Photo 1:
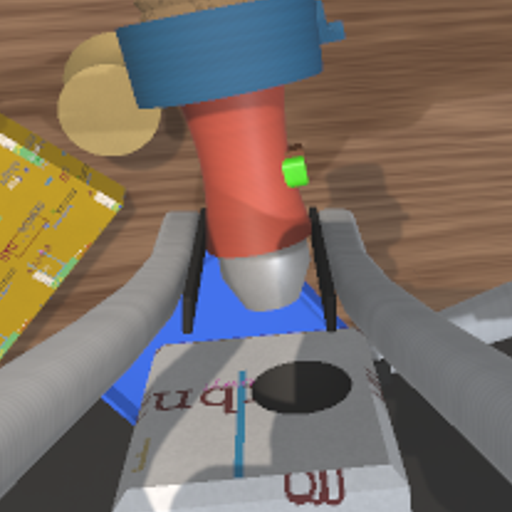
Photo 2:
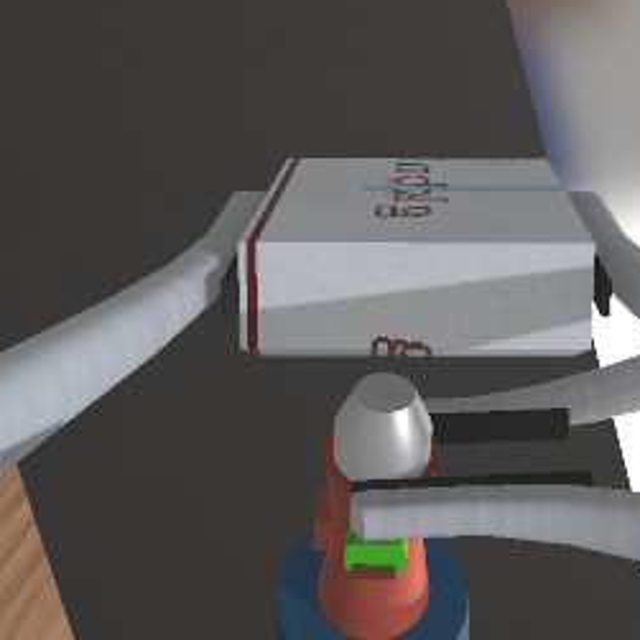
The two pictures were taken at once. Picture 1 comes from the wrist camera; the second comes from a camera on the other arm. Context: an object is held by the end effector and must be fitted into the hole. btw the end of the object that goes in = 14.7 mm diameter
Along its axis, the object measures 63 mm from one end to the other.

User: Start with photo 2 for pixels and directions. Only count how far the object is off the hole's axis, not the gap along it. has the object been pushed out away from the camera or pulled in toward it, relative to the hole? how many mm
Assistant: pushed out away from the camera, 3.5 mm
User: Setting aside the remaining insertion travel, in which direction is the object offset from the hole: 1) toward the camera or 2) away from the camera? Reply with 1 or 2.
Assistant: 2
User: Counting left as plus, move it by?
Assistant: -3.0 mm
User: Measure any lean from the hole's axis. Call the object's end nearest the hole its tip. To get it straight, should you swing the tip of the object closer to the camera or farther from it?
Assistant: farther
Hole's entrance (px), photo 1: (301, 385)
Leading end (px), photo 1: (272, 299)
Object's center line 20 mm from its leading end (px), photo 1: (248, 179)
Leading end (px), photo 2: (385, 392)
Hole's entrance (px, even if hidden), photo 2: (406, 317)
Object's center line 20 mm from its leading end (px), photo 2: (378, 505)
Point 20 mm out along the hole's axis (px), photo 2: (405, 448)
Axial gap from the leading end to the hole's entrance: 13.4 mm
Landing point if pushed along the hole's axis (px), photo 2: (385, 306)
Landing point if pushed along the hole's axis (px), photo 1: (279, 377)
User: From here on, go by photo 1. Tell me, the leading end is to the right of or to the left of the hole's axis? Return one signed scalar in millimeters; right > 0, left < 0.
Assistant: -3.4
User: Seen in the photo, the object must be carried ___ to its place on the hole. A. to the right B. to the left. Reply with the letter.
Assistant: A
